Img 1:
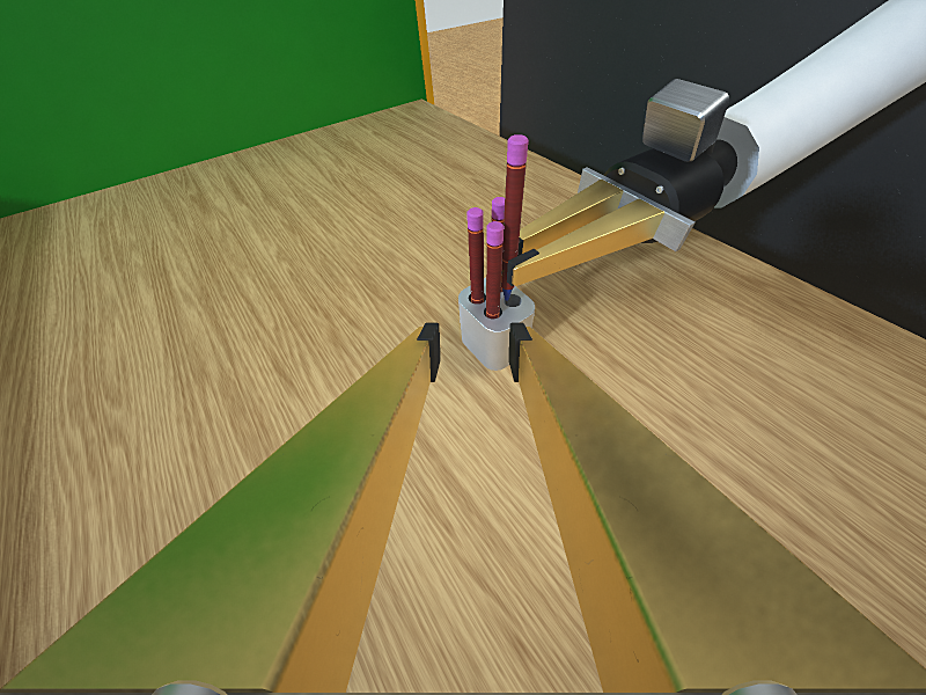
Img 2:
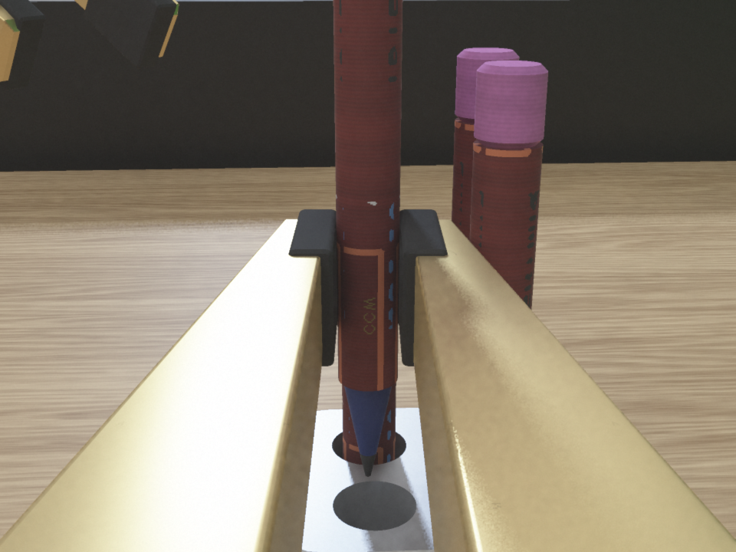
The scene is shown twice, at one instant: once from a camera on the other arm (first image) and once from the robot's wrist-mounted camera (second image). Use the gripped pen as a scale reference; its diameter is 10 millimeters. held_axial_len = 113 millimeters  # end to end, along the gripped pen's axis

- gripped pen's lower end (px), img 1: [506, 303]
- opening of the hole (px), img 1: [512, 300]
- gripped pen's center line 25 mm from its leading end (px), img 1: [508, 278]
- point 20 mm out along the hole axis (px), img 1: [514, 280]
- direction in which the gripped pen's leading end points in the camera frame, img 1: [0.03, 0.60, 0.80]
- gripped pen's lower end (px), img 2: [368, 475]
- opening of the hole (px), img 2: [374, 504]
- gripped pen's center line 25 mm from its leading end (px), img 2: [368, 344]
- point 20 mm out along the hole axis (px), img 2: [374, 398]
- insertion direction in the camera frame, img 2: [0.00, 0.94, 0.34]
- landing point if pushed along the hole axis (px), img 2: [368, 481]
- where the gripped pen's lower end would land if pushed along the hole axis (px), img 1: [506, 305]
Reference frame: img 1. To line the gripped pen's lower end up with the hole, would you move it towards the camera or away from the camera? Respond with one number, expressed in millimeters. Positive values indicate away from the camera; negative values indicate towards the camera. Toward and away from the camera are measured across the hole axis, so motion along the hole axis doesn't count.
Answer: 5
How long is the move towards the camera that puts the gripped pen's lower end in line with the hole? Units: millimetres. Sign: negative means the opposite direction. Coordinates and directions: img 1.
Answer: -5
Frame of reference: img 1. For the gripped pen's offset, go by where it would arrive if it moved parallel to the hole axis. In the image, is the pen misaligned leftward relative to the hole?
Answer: Yes
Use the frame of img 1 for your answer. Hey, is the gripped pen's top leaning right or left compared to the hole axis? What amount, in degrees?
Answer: 0 degrees
